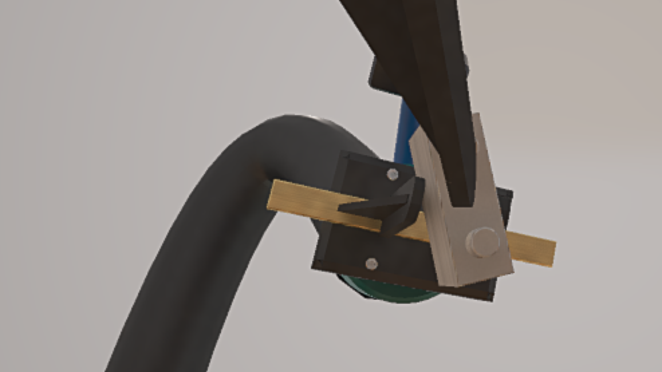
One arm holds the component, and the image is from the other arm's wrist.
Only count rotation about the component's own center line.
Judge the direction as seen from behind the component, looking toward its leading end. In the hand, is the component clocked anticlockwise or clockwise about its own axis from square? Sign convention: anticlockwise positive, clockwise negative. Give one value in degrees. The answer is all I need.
-24
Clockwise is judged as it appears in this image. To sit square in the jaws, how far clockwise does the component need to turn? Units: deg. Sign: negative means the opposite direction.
+24
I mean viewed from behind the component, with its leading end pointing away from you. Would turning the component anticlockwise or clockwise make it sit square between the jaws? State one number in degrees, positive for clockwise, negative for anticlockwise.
-24
